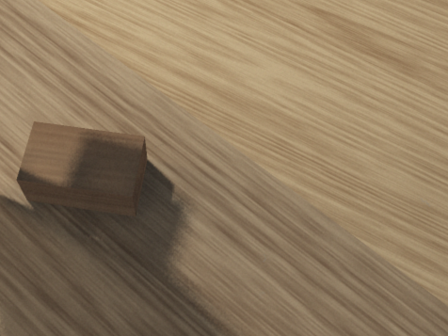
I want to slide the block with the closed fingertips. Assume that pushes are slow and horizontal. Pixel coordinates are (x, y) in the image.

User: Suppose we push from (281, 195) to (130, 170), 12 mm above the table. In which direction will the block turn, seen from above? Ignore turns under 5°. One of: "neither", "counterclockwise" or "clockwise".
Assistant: neither
